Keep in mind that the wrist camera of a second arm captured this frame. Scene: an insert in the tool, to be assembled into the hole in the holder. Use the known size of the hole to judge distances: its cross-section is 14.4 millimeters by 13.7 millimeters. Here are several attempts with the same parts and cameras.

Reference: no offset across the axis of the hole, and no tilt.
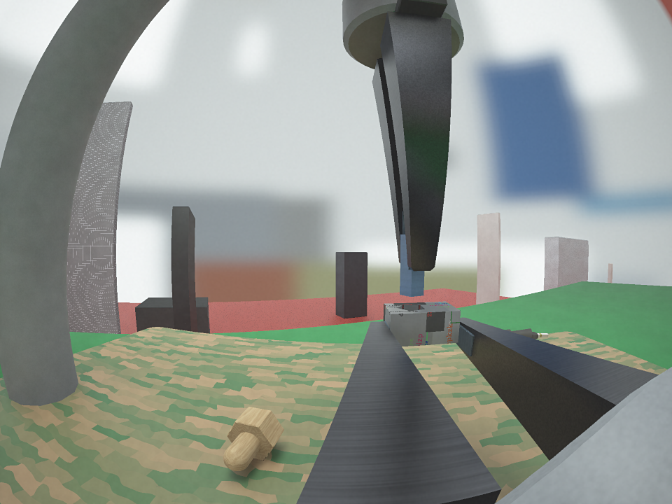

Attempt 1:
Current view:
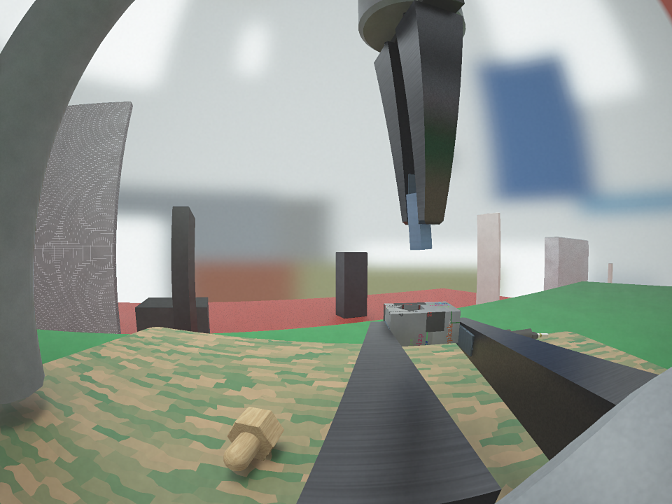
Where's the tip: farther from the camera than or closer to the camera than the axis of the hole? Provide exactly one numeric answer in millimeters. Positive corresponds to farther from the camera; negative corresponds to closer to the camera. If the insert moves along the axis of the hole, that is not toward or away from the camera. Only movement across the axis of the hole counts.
15
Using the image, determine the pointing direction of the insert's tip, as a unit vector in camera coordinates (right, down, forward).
[0.07, 1.00, 0.05]

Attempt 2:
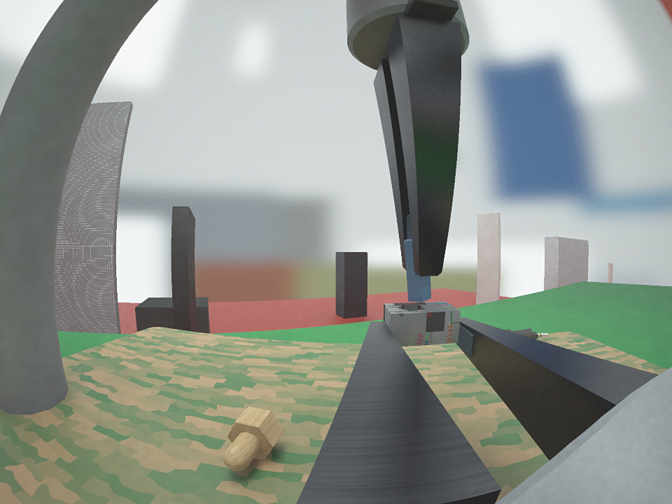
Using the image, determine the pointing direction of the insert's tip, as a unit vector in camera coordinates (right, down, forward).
[0.11, 0.99, 0.11]

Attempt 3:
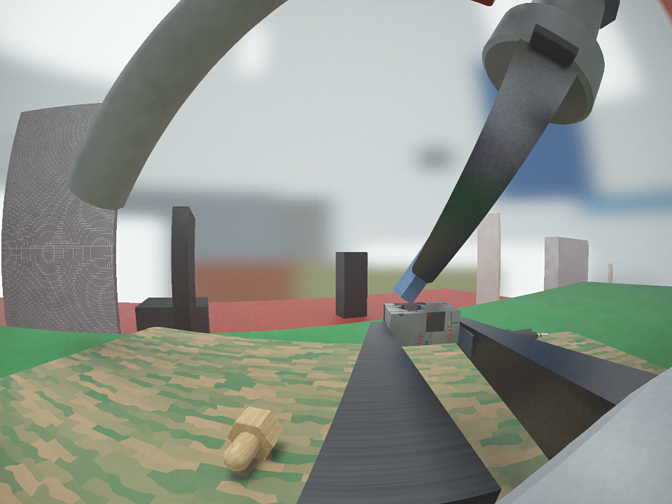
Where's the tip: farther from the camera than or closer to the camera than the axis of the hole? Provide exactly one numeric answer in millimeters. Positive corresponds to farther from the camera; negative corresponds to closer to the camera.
-3
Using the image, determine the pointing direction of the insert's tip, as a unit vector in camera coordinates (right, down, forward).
[-0.54, 0.82, 0.17]

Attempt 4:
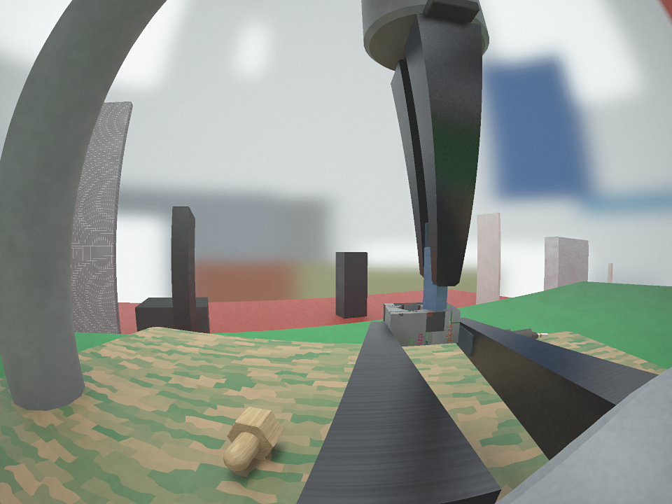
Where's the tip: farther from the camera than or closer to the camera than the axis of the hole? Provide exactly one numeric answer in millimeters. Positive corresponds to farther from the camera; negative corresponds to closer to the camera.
-1
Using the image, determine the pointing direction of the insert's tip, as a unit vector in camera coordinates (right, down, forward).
[0.00, 1.00, 0.05]

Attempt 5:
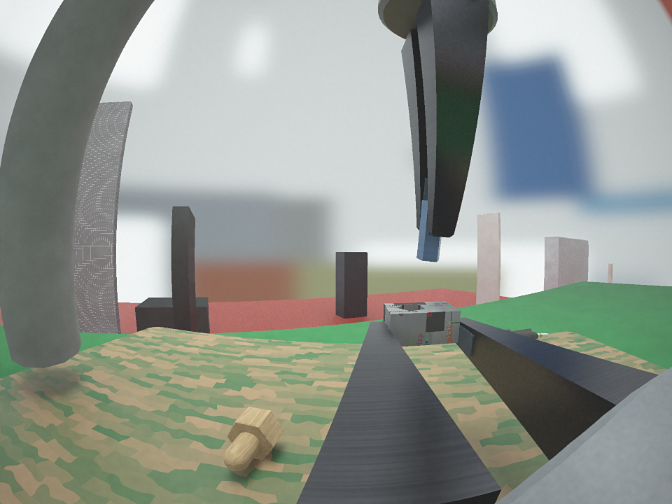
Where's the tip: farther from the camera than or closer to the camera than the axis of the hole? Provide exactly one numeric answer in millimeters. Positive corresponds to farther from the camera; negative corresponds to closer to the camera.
7
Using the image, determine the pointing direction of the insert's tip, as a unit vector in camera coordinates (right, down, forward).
[-0.07, 0.98, 0.16]

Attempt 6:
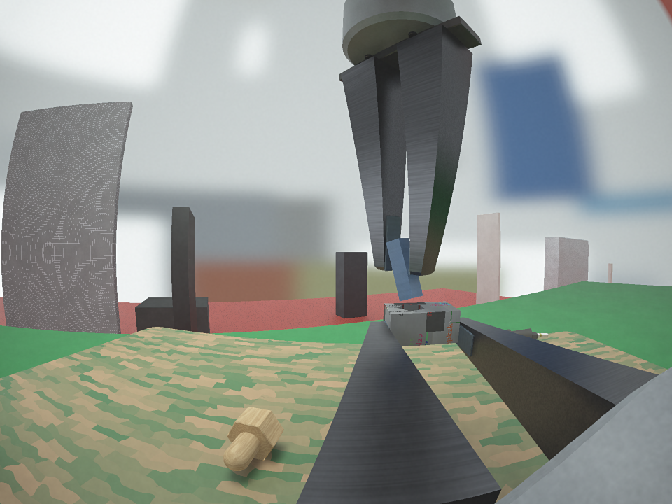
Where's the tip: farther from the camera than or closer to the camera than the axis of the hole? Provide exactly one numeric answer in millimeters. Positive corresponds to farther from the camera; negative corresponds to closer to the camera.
-2
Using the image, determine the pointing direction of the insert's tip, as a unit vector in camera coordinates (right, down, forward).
[0.20, 0.96, -0.21]

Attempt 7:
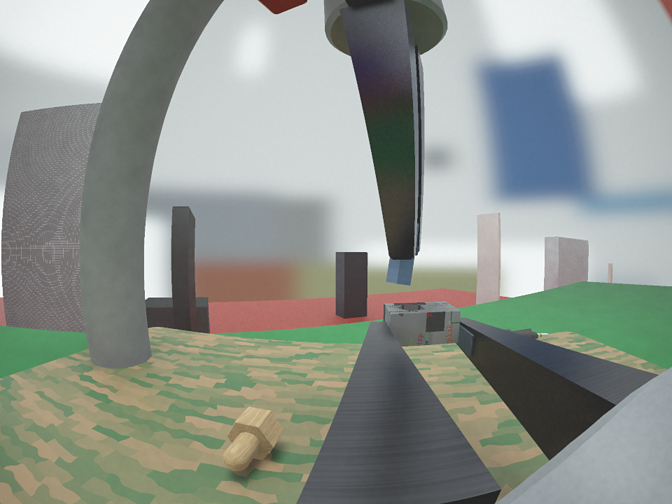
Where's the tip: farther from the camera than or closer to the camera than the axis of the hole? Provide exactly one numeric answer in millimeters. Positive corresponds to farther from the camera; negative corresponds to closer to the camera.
-4
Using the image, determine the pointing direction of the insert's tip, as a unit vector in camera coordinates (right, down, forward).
[-0.16, 0.99, -0.03]
